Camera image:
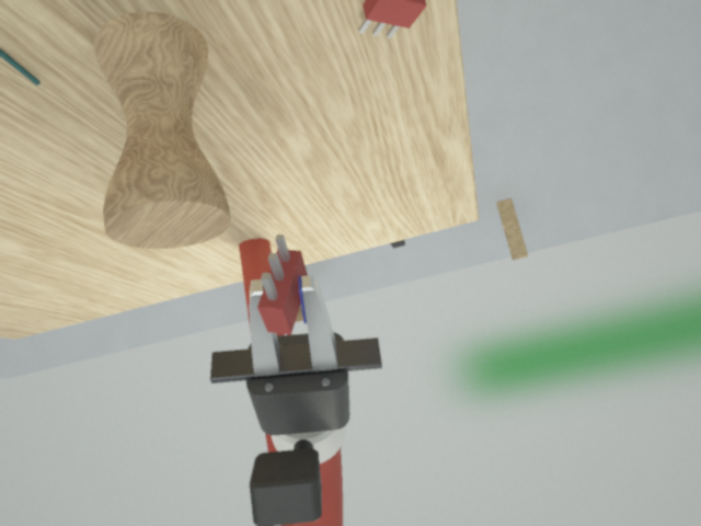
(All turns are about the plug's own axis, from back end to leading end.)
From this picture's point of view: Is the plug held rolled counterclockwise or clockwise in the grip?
Clockwise
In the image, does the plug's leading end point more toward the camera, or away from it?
Toward
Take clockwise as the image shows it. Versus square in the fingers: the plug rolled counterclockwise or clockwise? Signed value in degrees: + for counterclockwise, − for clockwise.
-17
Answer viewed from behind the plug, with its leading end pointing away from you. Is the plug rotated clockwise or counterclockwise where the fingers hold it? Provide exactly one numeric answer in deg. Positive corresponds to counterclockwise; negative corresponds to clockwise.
+17
